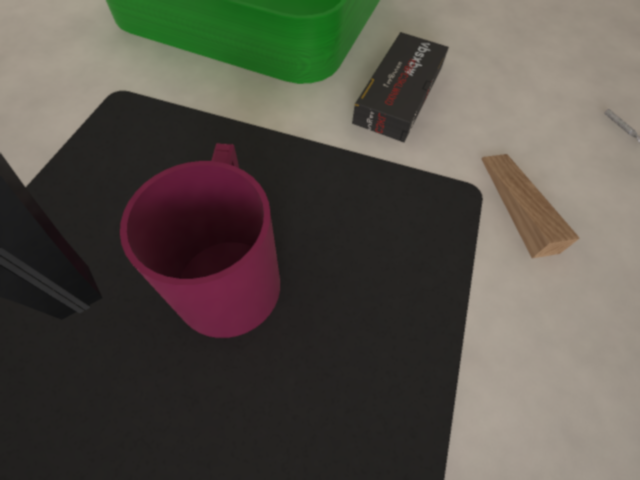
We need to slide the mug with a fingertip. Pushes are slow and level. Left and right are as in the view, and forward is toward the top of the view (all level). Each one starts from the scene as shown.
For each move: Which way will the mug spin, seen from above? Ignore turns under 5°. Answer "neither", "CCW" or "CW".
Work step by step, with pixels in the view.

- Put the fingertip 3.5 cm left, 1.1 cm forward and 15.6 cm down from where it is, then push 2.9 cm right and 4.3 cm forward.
Center of mass: (219, 254)
Path: (150, 361) to (202, 301)
The line of the push goes through the center of mass.
That leaves almost no lever to turn it.
Answer: neither

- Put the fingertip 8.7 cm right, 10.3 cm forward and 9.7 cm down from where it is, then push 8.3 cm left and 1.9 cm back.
Center of mass: (219, 254)
Path: (331, 205) to (203, 227)
Looking along the push, its line passes 0.7 cm right of the center of mass.
Pushing on the right turns it counterclockwise.
Answer: CCW

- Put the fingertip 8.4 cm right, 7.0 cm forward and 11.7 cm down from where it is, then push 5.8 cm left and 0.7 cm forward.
Center of mass: (219, 254)
Path: (325, 262) to (241, 251)
Looking along the push, its line passes 0.1 cm right of the center of mass.
That leaves almost no lever to turn it.
Answer: neither
